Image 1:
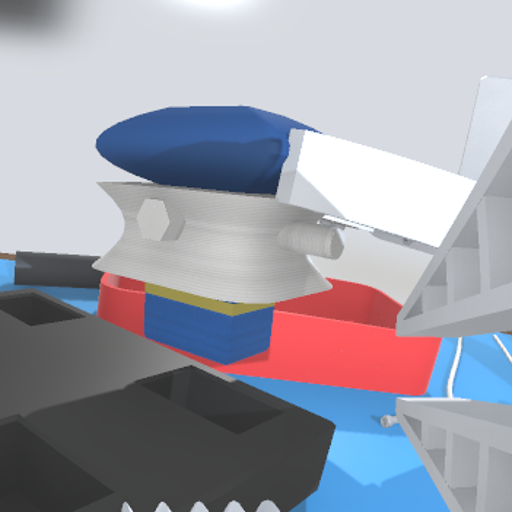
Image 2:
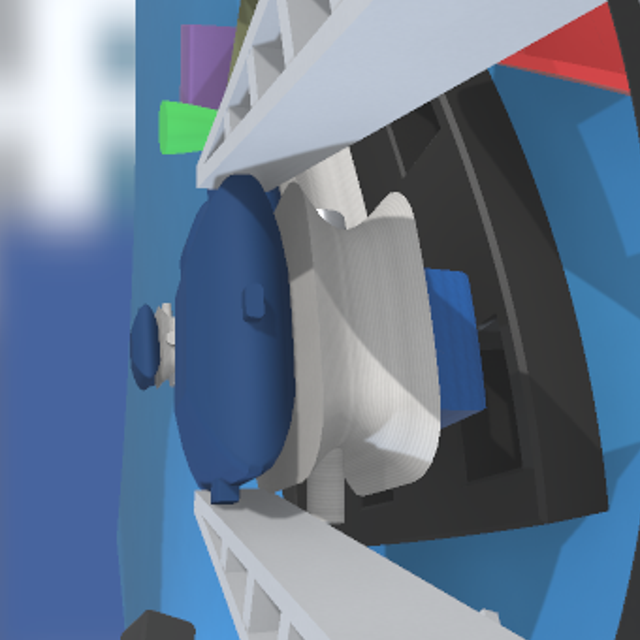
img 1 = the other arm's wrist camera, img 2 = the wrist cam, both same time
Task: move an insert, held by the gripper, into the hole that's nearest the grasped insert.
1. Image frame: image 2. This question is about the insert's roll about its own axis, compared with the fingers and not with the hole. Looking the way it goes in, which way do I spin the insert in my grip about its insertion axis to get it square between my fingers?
Clockwise
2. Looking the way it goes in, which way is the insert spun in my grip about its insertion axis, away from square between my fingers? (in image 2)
Counterclockwise
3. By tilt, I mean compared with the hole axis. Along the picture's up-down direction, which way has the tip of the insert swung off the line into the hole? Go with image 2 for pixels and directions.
Downward
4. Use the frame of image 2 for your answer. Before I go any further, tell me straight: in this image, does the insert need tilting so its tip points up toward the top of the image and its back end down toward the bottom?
Yes
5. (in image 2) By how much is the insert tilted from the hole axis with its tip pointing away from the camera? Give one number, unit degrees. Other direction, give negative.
-4
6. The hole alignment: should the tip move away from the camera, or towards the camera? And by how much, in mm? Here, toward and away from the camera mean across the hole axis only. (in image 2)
4.2 mm away
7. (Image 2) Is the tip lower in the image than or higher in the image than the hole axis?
higher
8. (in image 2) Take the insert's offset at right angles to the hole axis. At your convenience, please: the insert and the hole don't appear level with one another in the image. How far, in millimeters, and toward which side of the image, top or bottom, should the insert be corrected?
Toward the bottom, 11.4 mm
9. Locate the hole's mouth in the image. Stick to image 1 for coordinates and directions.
[211, 395]
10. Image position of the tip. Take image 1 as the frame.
[205, 344]
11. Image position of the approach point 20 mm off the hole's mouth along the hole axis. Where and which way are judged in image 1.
[224, 323]
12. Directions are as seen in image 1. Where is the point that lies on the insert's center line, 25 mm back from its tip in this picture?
[212, 254]
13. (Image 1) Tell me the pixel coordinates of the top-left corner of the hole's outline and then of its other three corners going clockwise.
[138, 381], [191, 366], [285, 409], [236, 432]
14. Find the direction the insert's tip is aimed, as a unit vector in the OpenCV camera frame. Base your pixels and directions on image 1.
[-0.09, 0.94, 0.34]
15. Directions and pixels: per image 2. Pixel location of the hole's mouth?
[481, 403]
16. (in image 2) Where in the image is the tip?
[457, 353]
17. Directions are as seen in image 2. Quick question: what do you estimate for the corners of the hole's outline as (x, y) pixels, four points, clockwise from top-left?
[445, 350], [494, 318], [519, 467], [464, 482]
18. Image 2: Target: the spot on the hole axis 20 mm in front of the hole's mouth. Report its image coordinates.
[412, 407]
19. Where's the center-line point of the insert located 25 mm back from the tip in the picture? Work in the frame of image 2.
[358, 348]
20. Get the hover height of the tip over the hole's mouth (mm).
9.9
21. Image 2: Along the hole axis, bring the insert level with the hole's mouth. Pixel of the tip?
[490, 352]
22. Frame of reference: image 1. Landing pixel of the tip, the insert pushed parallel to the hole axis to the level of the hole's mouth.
[199, 377]
